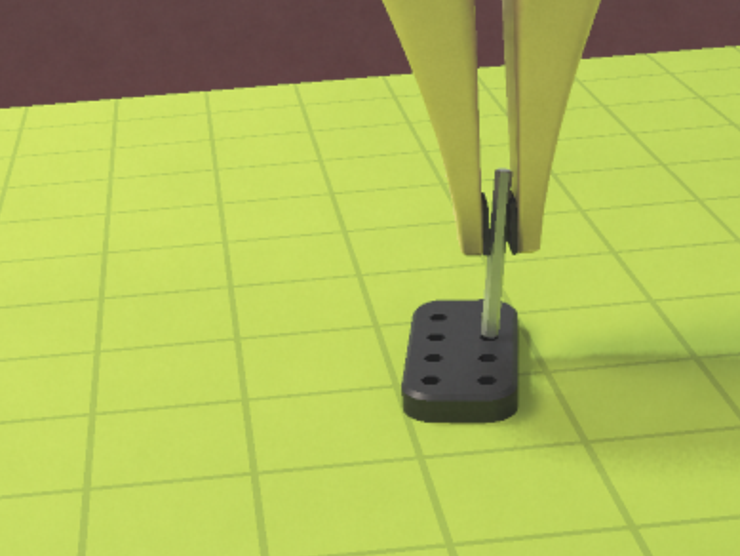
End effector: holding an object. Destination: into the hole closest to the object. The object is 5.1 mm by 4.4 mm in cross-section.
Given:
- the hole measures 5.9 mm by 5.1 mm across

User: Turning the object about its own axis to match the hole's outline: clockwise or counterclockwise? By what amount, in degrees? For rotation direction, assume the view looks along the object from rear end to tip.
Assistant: Unclear from this view: somewhere between 41.0° clockwise and 9.0° counterclockwise. I'd look again from closer, or from another side.

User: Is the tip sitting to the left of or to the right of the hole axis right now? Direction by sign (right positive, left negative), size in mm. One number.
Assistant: 0.2

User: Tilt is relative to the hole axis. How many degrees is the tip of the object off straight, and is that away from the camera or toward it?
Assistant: 6.4°, toward the camera

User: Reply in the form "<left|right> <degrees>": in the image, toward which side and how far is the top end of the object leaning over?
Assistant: right 7.2

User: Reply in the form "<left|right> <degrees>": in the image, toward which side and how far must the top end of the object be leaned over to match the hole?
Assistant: left 7.2
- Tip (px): [489, 335]
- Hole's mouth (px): [488, 337]
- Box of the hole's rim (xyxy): [479, 333, 498, 340]
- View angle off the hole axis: 66.3°
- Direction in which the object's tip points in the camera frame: [-0.07, 0.99, 0.12]
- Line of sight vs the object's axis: 72.9°
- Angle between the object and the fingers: 9.2°

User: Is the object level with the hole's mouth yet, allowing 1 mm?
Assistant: Yes
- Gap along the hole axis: 0.5 mm
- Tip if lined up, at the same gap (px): [488, 335]
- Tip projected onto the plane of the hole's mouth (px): [489, 337]
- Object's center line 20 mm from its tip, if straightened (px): [486, 270]
